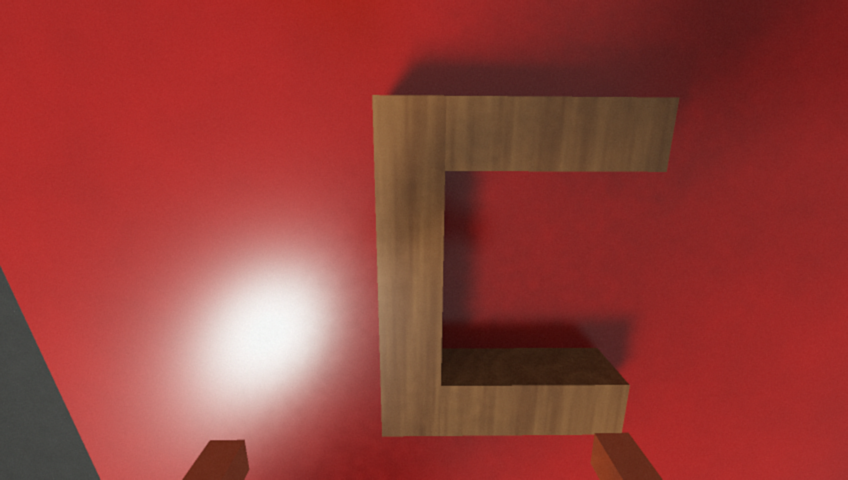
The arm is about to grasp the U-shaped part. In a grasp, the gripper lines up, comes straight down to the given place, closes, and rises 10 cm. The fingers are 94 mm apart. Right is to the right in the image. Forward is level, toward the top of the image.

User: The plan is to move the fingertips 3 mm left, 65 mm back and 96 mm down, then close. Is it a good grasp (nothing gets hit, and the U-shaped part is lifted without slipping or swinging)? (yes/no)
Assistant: no

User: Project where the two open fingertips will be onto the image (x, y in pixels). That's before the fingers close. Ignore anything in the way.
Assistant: (332, 407) and (496, 404)

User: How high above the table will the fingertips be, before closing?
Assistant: 11 mm

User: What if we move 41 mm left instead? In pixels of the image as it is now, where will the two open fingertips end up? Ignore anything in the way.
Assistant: (99, 452) and (444, 446)

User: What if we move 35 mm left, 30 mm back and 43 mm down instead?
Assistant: (219, 427) and (450, 422)
